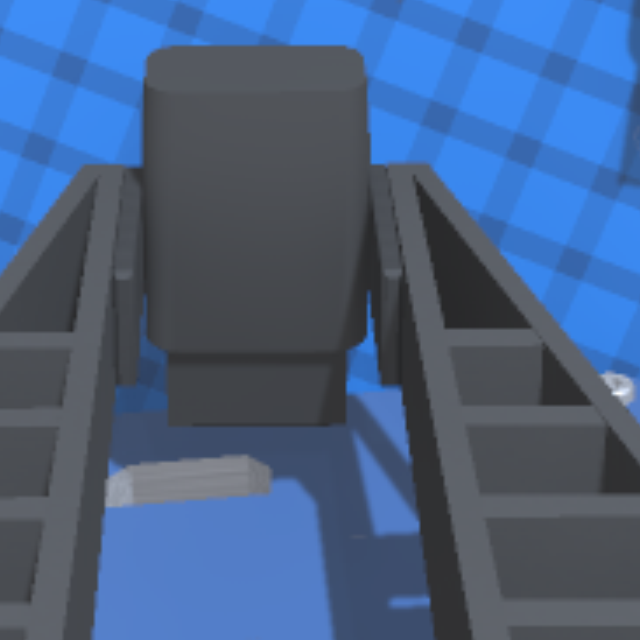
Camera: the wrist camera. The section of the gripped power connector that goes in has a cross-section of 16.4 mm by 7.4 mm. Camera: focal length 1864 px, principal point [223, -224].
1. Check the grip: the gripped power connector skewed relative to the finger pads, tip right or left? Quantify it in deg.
0°

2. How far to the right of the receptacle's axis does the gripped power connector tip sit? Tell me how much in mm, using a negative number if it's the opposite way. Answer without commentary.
8

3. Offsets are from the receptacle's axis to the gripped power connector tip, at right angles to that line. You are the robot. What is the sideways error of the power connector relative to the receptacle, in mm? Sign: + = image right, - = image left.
+8 mm

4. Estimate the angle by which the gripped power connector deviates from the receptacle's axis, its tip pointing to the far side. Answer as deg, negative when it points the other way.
9

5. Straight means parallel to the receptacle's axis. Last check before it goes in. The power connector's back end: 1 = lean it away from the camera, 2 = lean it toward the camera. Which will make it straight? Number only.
1

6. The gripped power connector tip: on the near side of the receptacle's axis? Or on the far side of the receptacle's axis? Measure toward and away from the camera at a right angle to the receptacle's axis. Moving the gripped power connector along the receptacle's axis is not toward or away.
Near side

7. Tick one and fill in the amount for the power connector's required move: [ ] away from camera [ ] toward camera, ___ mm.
Away from camera, 5 mm
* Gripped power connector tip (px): [256, 403]
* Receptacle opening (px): [185, 480]
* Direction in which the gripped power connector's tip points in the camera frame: [0.01, 0.96, 0.28]
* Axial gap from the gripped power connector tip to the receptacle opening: 9 mm
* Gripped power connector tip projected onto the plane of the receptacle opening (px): [267, 497]
